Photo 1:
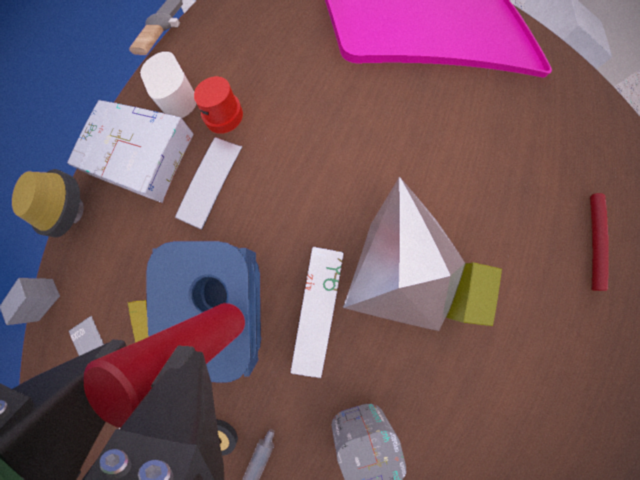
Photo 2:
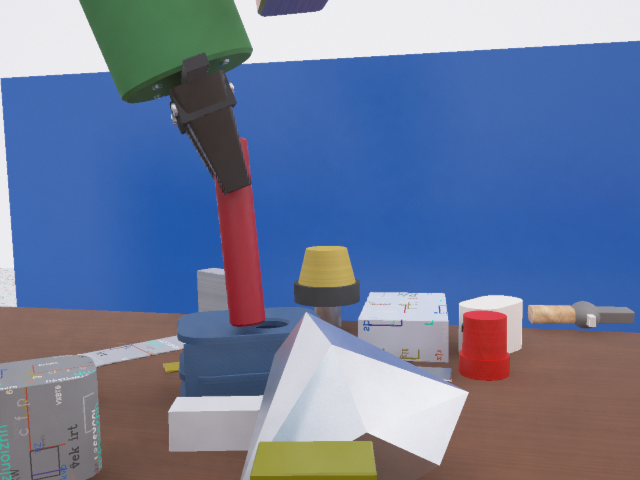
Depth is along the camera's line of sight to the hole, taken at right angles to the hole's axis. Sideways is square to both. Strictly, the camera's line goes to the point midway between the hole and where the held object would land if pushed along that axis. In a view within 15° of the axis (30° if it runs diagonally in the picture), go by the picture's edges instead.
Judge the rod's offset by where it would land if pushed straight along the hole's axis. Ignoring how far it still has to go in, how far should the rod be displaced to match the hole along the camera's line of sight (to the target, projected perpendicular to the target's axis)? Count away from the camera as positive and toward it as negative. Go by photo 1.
+7.4 mm

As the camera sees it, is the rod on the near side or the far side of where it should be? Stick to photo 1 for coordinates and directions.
the near side

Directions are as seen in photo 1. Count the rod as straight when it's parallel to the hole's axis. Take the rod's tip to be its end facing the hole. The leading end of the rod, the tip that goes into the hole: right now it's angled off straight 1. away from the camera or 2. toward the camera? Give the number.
2

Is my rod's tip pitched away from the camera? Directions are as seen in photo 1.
No.

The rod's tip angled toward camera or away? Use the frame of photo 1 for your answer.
toward

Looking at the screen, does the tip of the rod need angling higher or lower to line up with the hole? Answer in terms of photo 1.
Lower

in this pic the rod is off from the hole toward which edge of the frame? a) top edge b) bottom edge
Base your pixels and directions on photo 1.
b
